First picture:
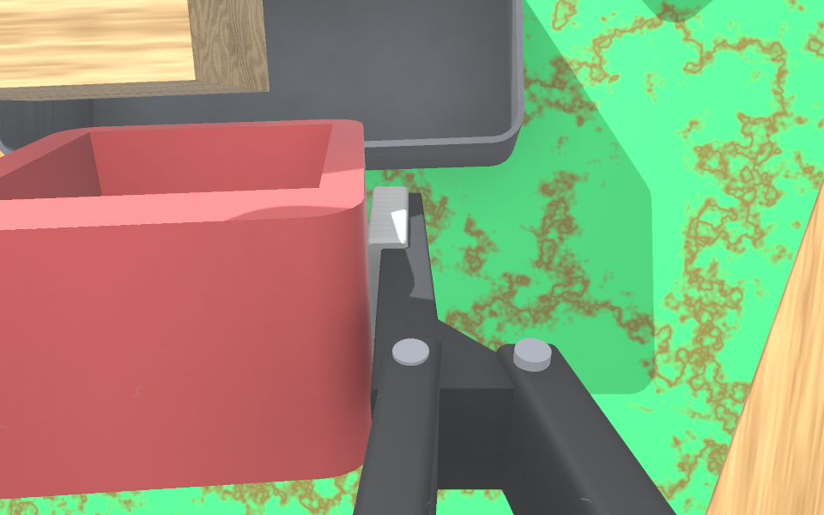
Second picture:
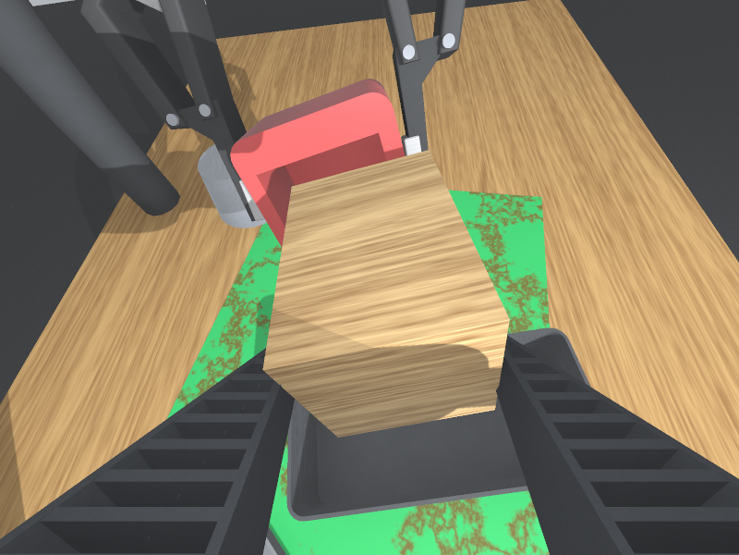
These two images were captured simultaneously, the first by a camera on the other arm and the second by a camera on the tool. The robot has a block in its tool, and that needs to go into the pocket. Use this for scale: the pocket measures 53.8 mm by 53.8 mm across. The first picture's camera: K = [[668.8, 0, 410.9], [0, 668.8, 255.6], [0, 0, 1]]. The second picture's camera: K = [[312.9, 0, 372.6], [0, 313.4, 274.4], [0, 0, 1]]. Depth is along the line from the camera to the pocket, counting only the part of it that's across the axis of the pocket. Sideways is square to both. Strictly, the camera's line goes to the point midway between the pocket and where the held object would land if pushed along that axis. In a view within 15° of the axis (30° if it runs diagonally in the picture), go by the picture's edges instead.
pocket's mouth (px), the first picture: (182,154)
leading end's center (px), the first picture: (99,92)
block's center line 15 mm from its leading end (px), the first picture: (87,7)
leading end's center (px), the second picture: (374,223)
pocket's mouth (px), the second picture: (339,211)
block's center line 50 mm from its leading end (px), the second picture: (389,318)
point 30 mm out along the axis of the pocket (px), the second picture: (335,247)
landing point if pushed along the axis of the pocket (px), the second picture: (373,211)
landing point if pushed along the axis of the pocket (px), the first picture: (110,151)
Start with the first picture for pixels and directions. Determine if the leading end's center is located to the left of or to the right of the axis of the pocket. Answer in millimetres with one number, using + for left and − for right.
13
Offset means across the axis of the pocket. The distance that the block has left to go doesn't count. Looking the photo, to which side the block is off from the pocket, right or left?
Left
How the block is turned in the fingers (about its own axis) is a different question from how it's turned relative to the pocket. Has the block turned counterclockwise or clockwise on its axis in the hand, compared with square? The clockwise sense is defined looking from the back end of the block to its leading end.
counterclockwise
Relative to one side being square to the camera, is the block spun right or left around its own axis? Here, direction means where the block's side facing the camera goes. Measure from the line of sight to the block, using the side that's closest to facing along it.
left
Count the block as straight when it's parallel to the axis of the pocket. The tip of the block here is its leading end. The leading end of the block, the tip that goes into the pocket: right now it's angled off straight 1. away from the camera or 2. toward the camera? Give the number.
2
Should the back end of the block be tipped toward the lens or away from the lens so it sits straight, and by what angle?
Toward the lens, 9°
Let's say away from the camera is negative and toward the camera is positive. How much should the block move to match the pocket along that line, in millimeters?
+9 mm
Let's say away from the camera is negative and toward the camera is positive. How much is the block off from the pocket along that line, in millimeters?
-9 mm
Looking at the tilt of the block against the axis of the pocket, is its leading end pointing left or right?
left
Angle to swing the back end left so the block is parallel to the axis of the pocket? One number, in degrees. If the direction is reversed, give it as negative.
3
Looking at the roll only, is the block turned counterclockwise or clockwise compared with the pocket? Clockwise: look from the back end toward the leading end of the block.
clockwise
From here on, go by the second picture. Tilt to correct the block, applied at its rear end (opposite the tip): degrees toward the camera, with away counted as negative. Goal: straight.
9°
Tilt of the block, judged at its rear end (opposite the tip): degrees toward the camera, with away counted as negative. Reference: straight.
-9°
